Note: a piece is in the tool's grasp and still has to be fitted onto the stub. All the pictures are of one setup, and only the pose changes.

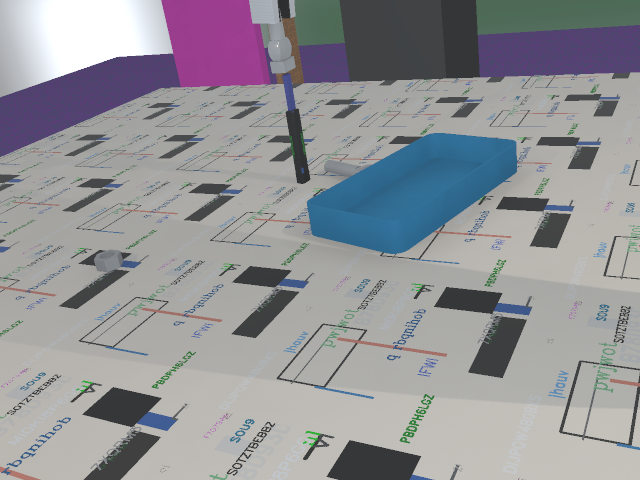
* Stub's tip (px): (286, 73)

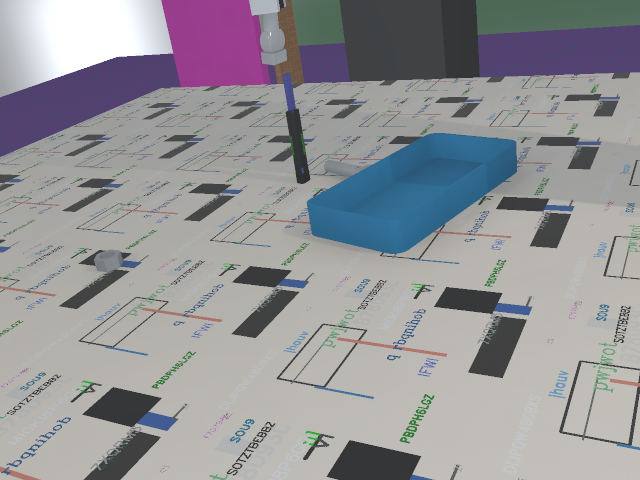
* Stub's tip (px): (286, 73)

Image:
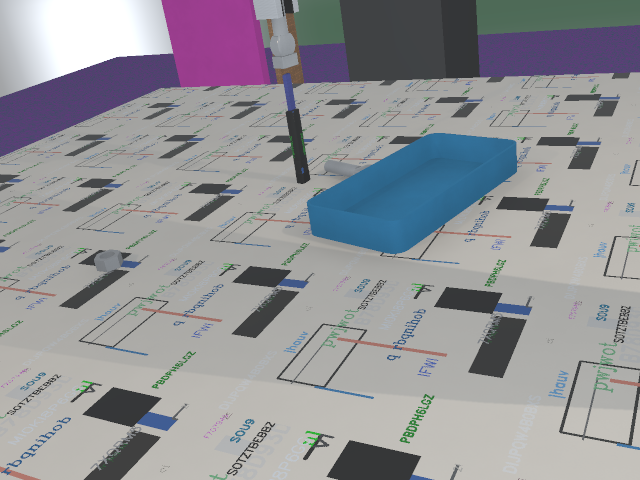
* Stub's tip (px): (286, 73)

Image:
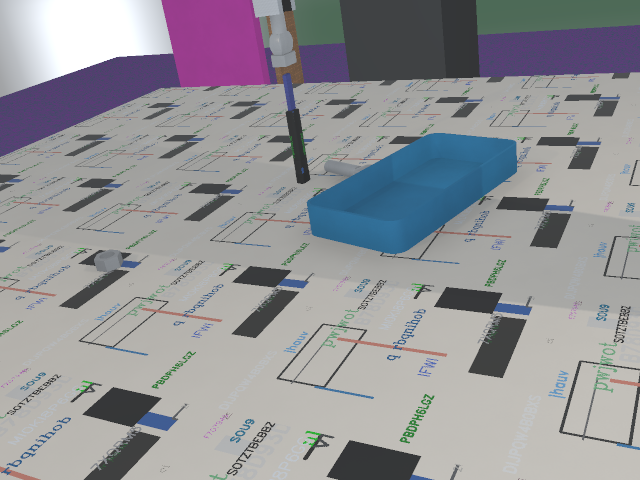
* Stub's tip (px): (286, 73)

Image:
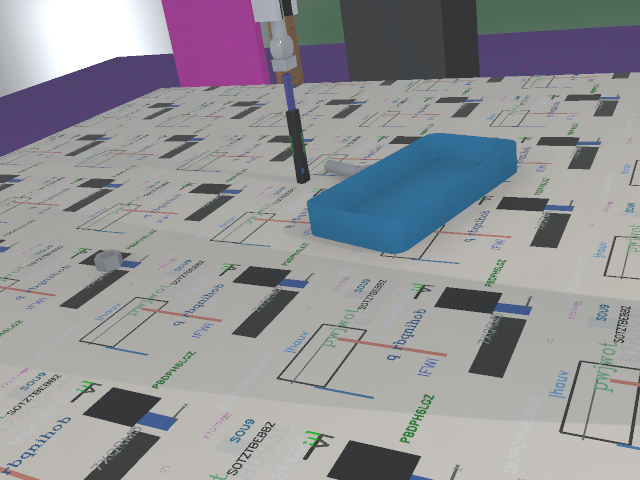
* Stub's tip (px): (286, 73)

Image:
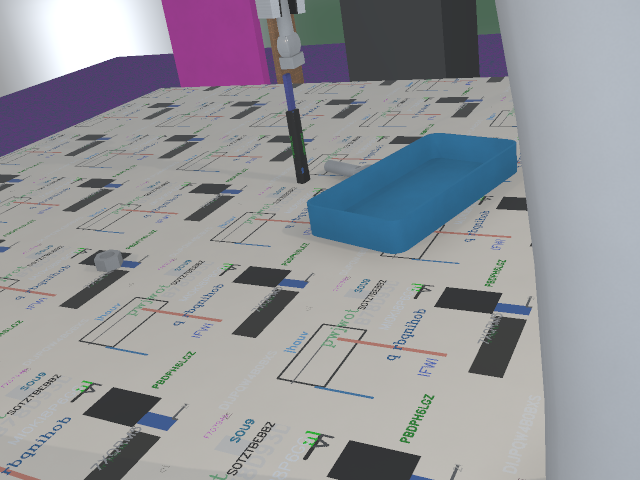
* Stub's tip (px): (286, 73)

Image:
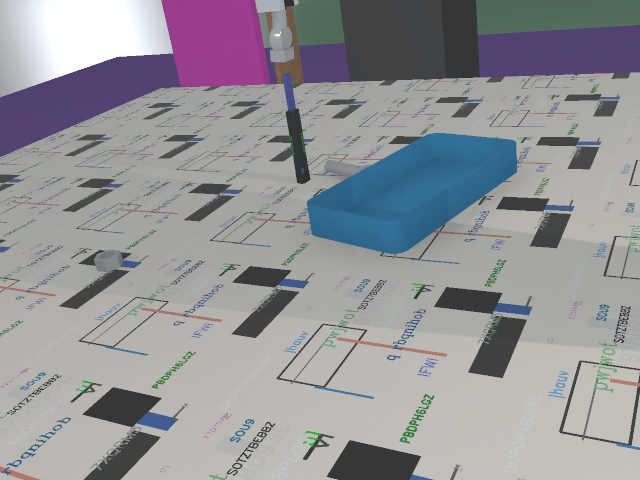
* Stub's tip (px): (286, 73)

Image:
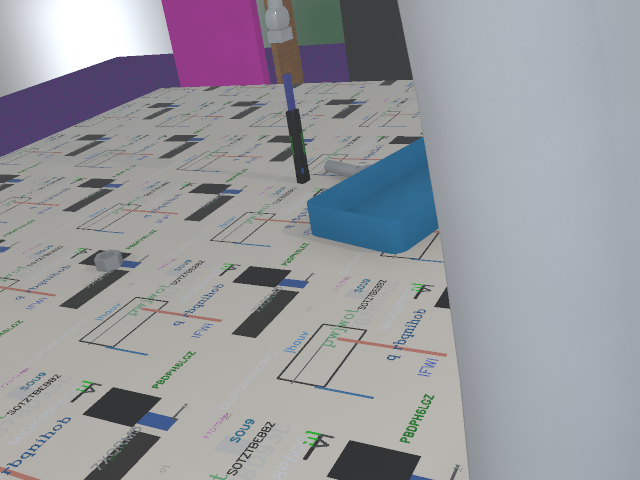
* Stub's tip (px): (286, 73)
